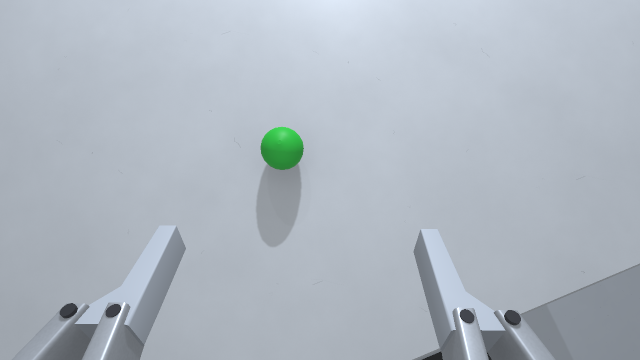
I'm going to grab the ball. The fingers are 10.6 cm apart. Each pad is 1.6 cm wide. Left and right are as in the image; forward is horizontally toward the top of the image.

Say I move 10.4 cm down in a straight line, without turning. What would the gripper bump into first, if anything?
The table
